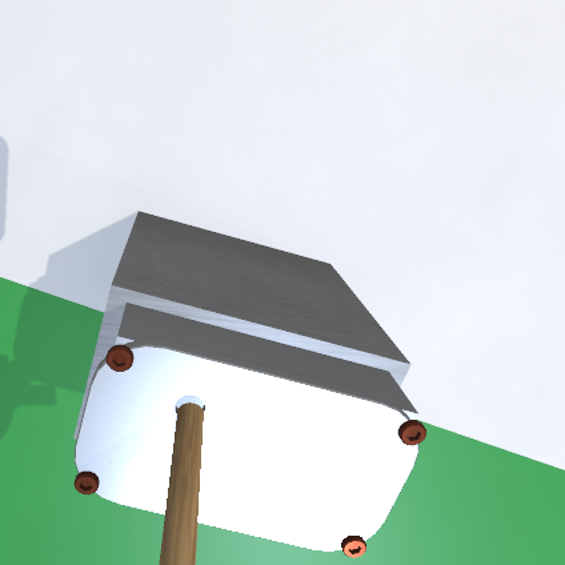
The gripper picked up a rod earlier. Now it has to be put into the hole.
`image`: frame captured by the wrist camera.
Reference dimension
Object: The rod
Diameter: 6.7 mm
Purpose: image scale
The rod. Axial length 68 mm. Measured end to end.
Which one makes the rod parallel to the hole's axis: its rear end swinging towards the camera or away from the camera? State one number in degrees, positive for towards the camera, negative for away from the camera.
7
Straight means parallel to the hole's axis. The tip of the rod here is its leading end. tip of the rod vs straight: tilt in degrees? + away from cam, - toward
-7°
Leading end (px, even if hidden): x=190, y=412
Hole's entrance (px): x=190, y=408
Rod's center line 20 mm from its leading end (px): x=185, y=469
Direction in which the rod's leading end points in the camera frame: [0.09, -0.50, 0.86]
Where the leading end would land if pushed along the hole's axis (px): x=190, y=408
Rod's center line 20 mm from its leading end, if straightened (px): x=191, y=460
